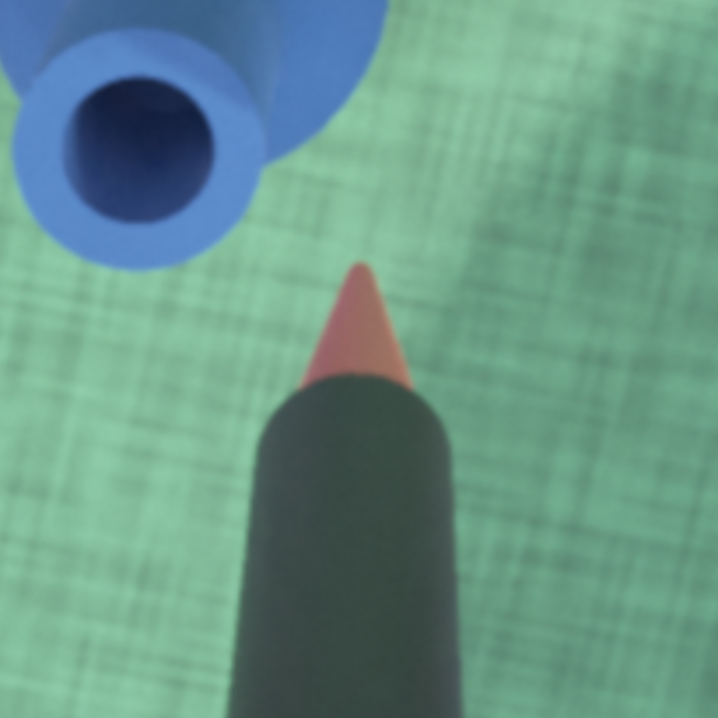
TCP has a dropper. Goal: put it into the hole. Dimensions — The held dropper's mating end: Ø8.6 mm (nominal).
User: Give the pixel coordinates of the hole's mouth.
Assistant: [138, 150]
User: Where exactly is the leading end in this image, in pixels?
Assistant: [360, 274]
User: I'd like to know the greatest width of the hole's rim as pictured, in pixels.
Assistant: 155
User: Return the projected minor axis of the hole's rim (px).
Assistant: 148
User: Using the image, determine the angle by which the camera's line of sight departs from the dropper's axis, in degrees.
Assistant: 27
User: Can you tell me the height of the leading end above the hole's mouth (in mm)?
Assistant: 11.8
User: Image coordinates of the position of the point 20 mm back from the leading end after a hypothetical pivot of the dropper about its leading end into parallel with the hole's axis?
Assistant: [354, 436]
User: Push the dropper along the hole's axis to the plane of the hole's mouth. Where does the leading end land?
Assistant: [363, 198]
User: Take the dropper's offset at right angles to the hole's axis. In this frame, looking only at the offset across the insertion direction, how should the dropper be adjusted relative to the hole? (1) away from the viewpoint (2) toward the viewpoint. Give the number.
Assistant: 2
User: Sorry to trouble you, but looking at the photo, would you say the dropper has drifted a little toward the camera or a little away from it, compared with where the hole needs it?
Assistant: away
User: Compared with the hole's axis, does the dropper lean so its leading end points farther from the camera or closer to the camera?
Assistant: closer
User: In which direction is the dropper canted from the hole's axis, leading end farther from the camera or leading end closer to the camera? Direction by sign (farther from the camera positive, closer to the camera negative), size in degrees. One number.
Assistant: -2
